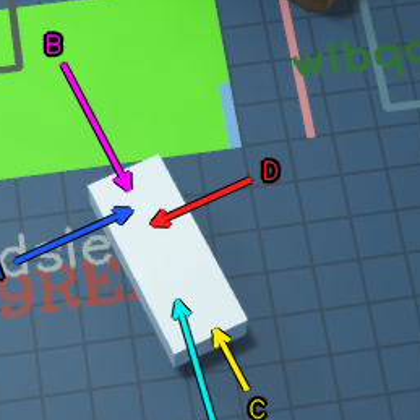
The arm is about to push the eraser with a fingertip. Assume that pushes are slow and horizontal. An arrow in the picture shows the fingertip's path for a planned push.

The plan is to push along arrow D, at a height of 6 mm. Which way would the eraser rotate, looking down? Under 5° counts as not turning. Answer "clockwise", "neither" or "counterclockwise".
counterclockwise
